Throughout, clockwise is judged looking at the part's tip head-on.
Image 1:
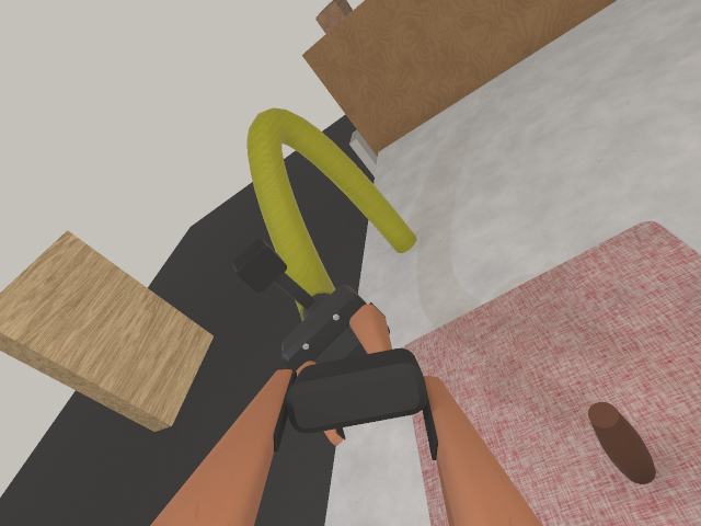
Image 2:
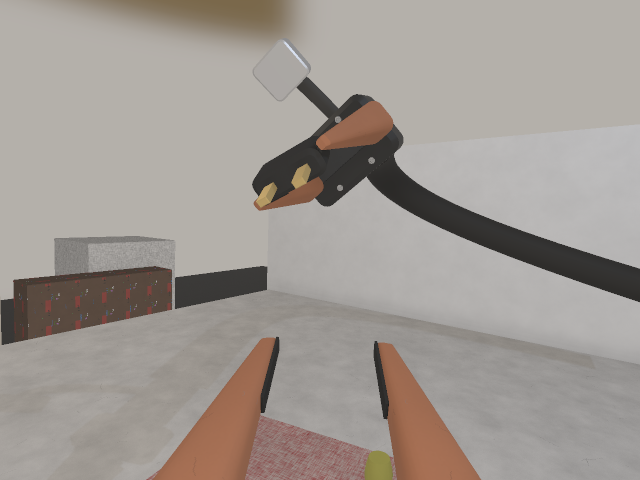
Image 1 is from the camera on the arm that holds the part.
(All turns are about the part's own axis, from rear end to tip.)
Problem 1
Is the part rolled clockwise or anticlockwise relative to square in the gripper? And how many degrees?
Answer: clockwise, 14°
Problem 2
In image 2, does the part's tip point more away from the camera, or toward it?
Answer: toward
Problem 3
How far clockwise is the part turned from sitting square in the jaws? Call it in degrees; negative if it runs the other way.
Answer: +14
